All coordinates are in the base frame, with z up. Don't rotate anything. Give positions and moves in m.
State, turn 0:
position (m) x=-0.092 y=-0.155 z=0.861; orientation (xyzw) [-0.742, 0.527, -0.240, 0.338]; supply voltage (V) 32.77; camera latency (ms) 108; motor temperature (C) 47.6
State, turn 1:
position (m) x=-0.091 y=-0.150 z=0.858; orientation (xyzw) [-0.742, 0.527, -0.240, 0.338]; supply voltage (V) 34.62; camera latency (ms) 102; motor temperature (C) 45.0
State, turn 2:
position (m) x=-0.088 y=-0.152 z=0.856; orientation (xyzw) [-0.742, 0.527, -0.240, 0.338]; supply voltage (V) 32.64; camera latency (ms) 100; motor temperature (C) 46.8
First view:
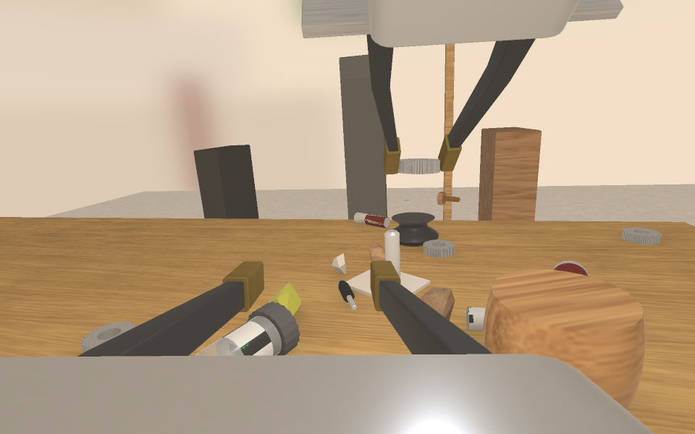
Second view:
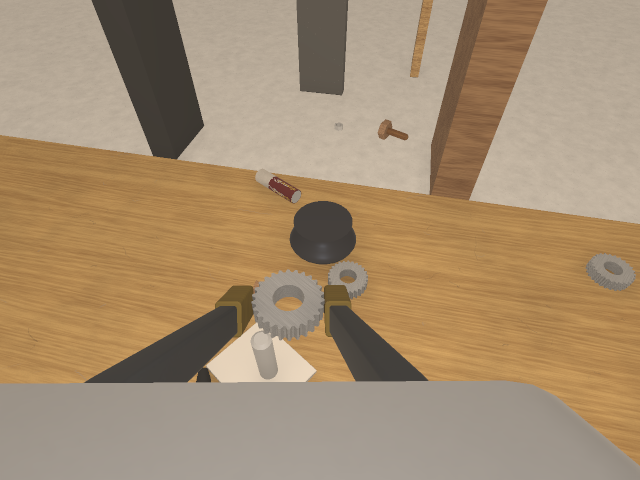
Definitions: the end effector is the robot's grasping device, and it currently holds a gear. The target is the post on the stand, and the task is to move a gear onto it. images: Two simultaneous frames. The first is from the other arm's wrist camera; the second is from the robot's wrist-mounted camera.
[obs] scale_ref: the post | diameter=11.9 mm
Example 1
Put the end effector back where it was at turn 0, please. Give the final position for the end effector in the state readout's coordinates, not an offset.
x=-0.092 y=-0.155 z=0.861
